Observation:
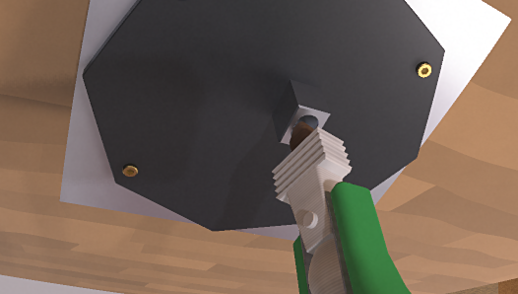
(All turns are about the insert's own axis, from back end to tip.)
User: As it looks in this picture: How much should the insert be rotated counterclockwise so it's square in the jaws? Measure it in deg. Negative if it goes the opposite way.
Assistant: 15
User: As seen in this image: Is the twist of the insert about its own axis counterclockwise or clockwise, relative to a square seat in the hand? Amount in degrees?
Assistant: 15° clockwise
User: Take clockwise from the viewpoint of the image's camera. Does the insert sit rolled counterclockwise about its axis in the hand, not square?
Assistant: No
